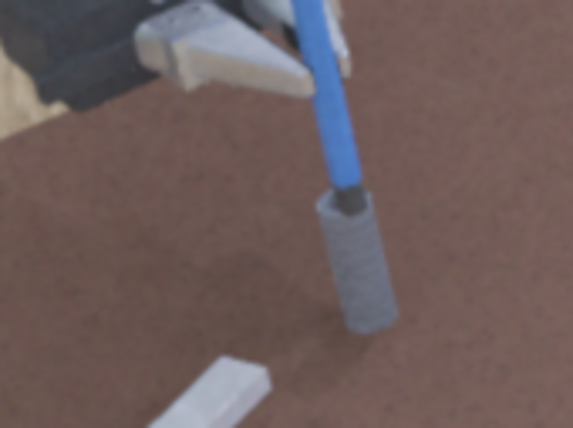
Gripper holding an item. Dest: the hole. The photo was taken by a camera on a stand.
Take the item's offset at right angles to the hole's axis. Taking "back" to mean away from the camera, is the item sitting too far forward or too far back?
too far forward

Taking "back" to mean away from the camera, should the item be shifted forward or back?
back
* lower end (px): [353, 210]
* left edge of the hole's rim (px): [325, 204]
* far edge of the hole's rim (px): [341, 191]
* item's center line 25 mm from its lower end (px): [336, 133]
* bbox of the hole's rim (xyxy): [325, 190, 361, 210]
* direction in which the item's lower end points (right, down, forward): [0.10, 0.83, 0.55]
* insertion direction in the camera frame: [0.11, 0.83, 0.55]
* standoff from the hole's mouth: 6.0 mm
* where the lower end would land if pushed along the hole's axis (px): [357, 228]
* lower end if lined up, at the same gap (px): [339, 182]
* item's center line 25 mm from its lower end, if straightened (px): [335, 134]
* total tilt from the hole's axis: 1 deg
